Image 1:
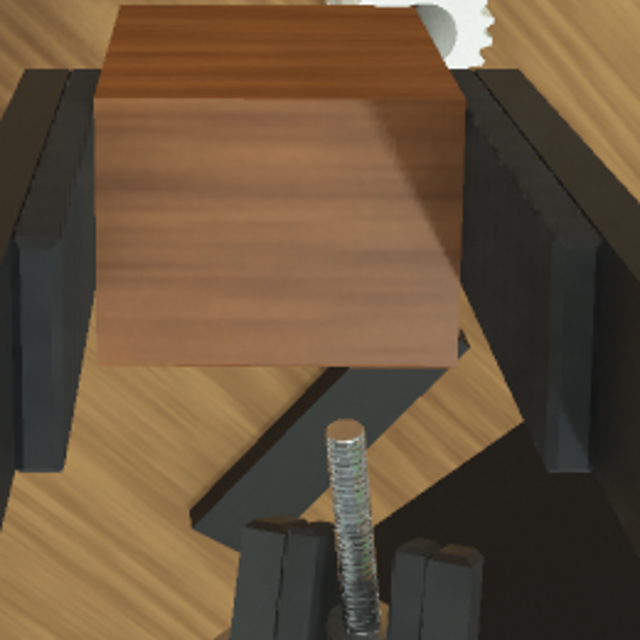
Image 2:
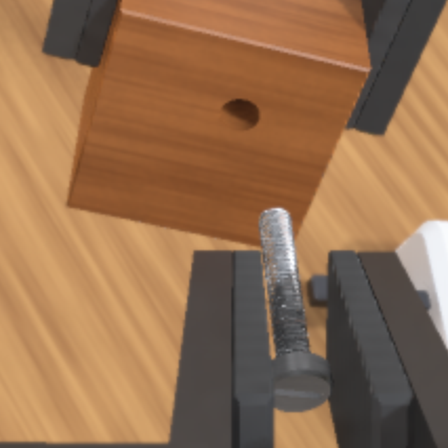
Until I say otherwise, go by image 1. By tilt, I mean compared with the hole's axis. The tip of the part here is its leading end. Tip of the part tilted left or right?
Left

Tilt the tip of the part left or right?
Right

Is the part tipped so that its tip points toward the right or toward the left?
Its tip points toward the left.

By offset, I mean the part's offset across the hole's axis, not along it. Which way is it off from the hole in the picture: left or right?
Right

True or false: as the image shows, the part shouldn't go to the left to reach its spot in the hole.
False

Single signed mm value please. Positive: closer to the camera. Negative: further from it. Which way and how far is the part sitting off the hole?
-2.8

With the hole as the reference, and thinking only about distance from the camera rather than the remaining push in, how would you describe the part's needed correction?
Closer to the camera

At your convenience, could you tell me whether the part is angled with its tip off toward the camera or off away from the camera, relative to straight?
Toward

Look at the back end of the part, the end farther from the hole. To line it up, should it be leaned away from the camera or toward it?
Toward it

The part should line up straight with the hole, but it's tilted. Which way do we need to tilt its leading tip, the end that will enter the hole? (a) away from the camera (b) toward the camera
a
